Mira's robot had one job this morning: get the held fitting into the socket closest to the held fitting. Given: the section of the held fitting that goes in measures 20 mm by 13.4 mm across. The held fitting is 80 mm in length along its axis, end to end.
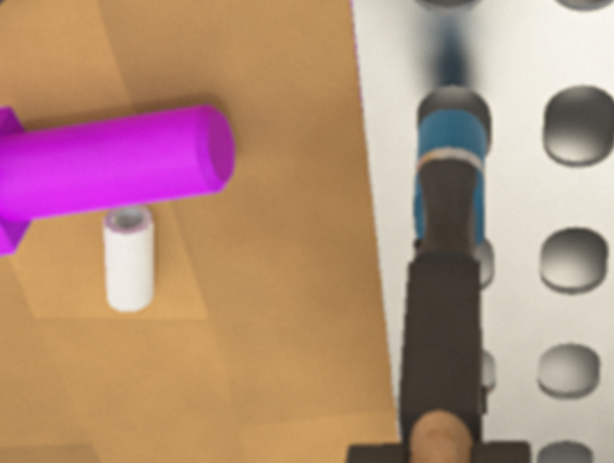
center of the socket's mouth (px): [454, 129]
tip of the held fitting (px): [452, 143]
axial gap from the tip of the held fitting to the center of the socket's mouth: 12 mm
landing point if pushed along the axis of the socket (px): [453, 107]
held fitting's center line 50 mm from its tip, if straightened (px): [444, 347]
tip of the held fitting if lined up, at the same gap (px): [453, 165]
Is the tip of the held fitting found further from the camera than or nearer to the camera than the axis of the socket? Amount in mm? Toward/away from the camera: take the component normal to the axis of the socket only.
nearer, 6 mm
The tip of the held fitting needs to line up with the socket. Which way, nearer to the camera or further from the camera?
further
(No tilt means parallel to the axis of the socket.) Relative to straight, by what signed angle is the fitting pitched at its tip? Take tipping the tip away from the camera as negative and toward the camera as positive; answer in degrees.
+8°
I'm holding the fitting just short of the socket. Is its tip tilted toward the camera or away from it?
Toward the camera.
